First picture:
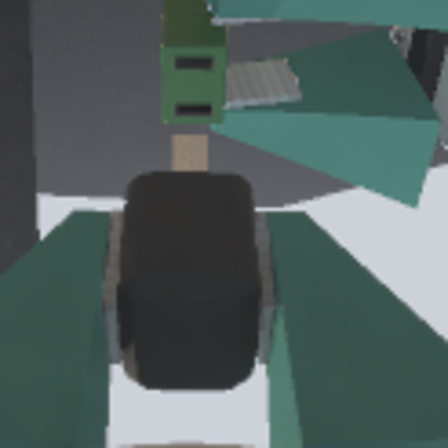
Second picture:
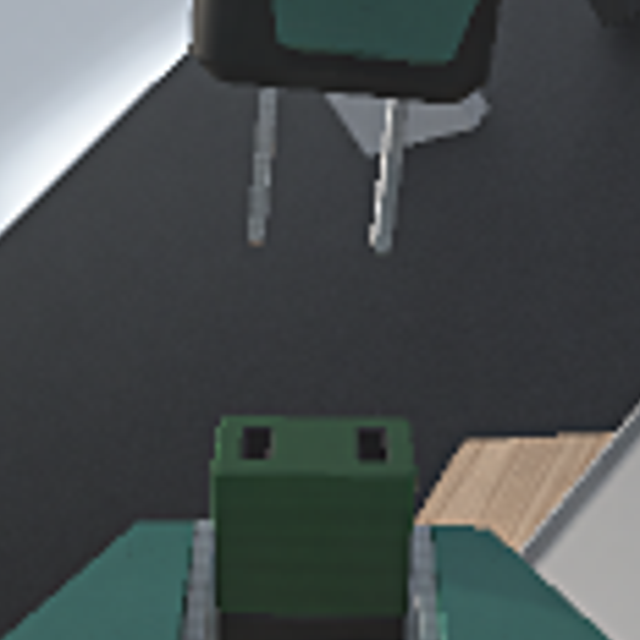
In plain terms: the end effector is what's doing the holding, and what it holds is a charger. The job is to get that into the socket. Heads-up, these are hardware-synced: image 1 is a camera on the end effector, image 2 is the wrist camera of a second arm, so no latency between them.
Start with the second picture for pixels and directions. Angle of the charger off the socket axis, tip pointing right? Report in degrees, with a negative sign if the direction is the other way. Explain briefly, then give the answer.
Tip at [318, 239]
10 mm back along its center line: [328, 146]
If it were straight, that would be at [320, 146]
The difference has a component of 8.1 px right
At about 10.1 px/mm, that's 8.1 / 10.1 = 0.8 mm
Its back end leans asin(0.8 / 10) = 5° that way, so its tip points left
Answer: -5
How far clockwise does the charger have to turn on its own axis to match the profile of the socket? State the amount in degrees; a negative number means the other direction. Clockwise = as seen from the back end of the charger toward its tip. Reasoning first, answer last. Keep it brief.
Across its tip, its midline runs from [249, 233] to [387, 246]
Matched to the socket, that would run from [249, 233] to [387, 246]
So it's rolled about 0°
Answer: 0
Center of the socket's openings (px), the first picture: [193, 87]
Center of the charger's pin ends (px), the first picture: [190, 162]
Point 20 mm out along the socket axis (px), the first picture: [193, 150]
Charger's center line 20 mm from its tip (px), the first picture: [189, 234]
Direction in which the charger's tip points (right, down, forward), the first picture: [-0.02, -0.71, 0.71]
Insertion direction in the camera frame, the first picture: [-0.02, -0.76, 0.65]
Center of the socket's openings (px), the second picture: [314, 443]
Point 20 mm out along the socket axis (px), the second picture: [317, 272]
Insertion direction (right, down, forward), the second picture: [-0.03, 0.84, 0.54]
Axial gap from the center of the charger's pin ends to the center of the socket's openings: 23.4 mm
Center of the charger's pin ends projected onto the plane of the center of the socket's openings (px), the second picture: [314, 441]
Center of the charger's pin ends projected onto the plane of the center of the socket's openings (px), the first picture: [191, 87]
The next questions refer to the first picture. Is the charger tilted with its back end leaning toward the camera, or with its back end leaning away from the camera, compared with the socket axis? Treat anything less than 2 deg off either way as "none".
Toward
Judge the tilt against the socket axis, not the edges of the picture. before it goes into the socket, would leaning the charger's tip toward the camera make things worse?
no
